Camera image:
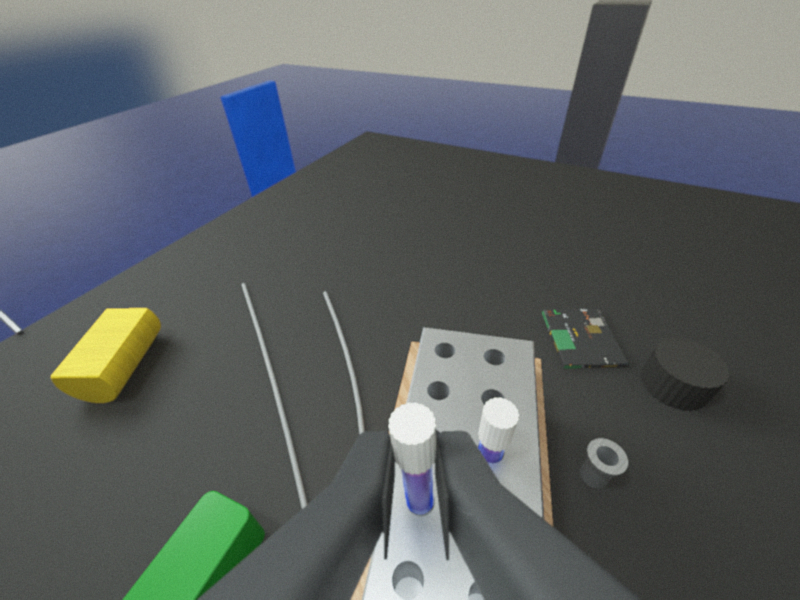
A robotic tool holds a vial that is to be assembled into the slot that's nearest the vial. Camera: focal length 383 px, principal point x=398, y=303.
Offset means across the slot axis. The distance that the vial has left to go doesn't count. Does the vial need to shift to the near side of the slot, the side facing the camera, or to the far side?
far

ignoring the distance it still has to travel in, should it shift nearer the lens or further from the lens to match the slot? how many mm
further from the lens, 2.6 mm

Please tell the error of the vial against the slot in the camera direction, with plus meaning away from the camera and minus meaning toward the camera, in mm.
-2.6 mm

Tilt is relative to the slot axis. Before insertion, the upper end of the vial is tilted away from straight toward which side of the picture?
Left

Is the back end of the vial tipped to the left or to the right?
left

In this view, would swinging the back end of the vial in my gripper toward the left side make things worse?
Yes
